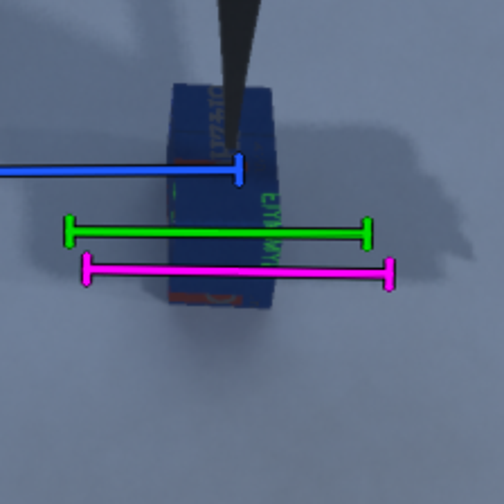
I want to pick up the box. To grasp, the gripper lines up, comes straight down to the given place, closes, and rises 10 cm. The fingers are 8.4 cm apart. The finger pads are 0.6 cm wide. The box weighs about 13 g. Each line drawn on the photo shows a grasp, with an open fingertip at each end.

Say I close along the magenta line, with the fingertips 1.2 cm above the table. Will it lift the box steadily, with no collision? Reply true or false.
true
